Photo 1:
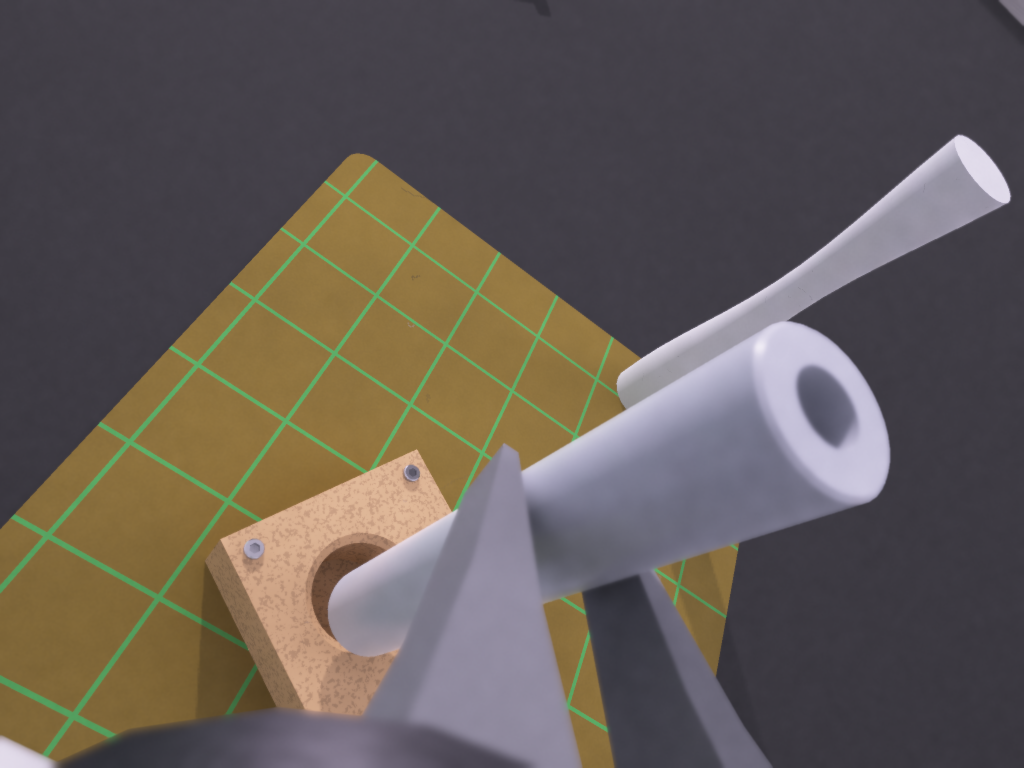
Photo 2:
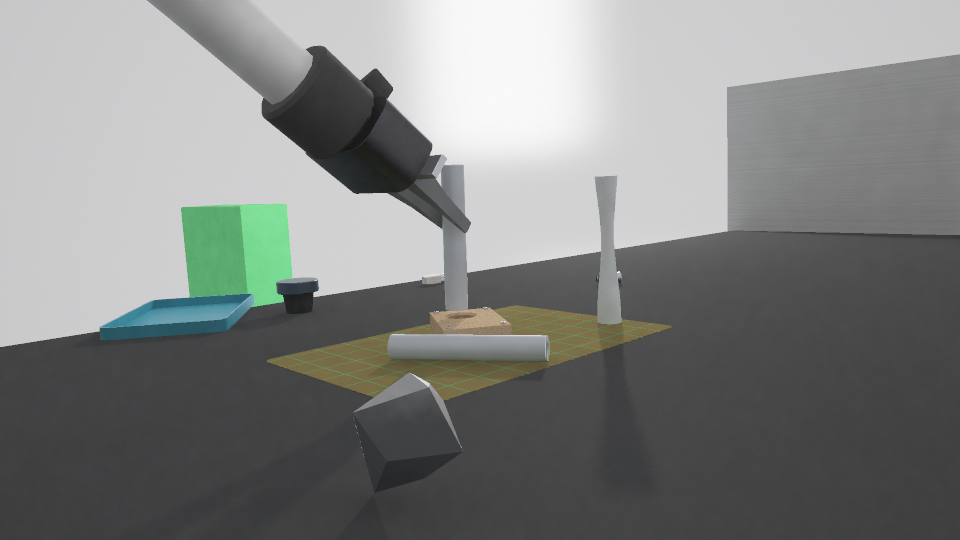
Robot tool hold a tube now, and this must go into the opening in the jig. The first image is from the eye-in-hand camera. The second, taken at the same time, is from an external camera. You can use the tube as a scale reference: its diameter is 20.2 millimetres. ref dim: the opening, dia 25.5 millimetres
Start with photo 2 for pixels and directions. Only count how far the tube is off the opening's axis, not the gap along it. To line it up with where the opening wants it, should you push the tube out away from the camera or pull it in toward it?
Push out
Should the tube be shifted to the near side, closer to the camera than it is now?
No
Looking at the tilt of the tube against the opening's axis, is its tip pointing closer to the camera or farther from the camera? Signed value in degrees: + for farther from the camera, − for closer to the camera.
+2
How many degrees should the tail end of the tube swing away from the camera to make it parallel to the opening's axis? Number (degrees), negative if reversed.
+2
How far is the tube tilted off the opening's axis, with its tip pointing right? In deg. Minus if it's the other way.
-1
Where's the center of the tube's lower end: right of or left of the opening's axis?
left
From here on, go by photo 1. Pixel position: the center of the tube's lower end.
(369, 610)
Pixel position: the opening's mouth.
(365, 591)
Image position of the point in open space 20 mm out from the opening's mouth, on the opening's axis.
(395, 573)
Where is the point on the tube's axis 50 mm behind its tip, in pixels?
(472, 565)
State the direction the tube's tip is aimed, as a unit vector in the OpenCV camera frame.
[-0.52, 0.40, 0.75]
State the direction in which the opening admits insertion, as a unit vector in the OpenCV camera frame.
[-0.49, 0.42, 0.76]
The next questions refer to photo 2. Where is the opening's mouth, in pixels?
(460, 315)
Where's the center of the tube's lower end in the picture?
(456, 308)
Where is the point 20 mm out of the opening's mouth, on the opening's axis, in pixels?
(459, 293)
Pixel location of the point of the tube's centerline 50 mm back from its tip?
(454, 252)
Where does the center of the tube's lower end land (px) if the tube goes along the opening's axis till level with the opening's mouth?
(457, 316)
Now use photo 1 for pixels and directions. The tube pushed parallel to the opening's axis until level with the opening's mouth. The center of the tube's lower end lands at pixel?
(359, 616)
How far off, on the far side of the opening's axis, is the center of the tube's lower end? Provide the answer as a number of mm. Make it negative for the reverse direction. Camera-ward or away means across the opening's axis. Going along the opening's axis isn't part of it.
-4.1
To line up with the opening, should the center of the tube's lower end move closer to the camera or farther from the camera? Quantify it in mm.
farther, 4.1 mm
